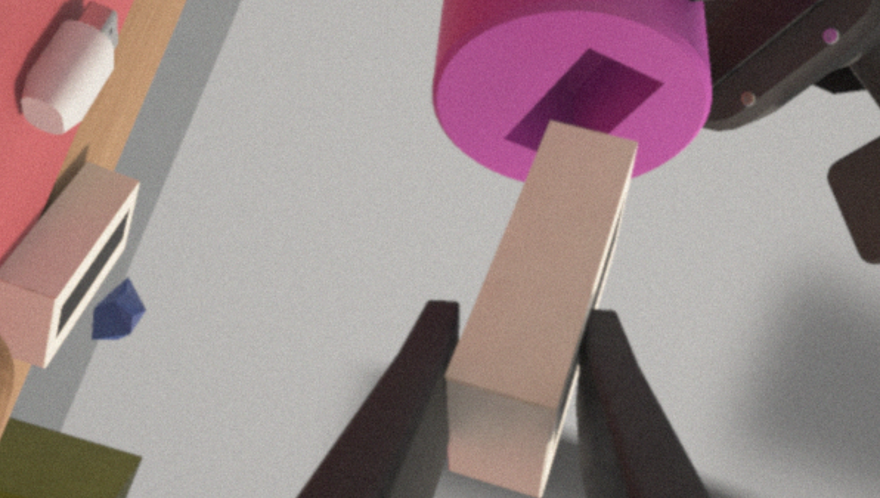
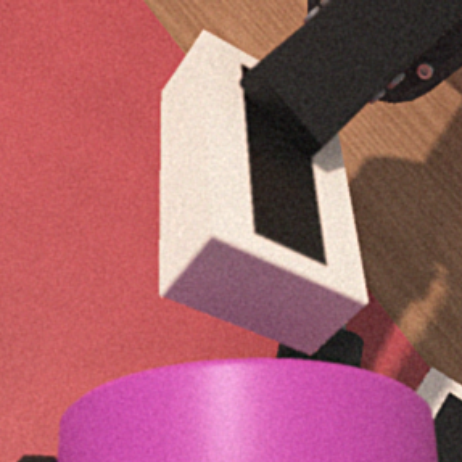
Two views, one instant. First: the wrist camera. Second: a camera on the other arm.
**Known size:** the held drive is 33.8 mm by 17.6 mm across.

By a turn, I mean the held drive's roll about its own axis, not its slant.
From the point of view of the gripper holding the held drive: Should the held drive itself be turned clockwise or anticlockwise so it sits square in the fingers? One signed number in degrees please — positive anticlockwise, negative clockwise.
1
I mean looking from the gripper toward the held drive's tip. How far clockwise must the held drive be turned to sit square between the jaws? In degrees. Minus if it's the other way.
-1
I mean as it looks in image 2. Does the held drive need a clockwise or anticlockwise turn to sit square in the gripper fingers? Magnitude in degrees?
1 deg clockwise
